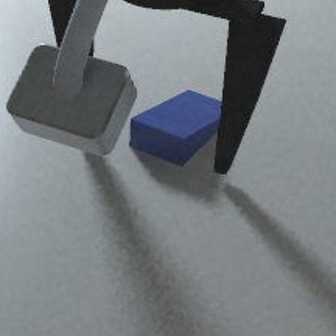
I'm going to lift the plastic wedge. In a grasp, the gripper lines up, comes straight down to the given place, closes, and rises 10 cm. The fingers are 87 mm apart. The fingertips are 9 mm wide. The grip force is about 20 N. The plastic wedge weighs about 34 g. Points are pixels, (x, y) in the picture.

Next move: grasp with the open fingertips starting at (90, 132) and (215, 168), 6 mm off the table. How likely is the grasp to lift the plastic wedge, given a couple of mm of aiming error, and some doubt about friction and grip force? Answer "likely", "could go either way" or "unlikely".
could go either way
